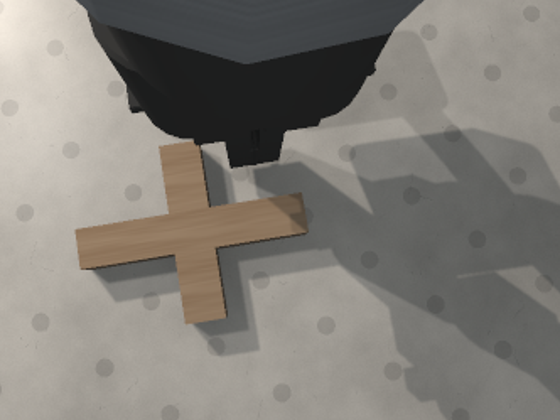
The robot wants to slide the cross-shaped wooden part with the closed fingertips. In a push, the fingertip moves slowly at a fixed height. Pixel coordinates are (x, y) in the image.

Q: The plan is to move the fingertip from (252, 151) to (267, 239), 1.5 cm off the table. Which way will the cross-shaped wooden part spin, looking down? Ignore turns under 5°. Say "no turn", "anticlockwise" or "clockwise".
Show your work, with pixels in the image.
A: In the image, it goes mostly down.
The center of mass is at (193, 232).
The push's line passes right of the center of mass.
Pushing down, right of the center of mass, turns it clockwise.
Answer: clockwise
